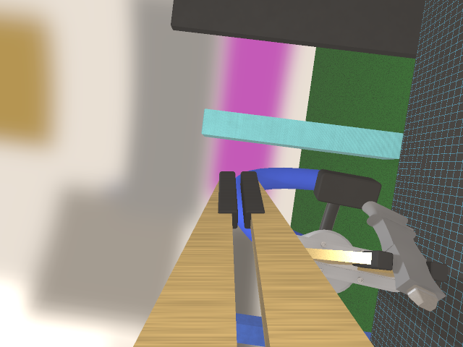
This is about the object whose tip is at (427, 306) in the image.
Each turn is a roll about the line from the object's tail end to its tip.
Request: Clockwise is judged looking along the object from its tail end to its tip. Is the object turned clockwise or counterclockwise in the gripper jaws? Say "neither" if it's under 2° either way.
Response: Counterclockwise
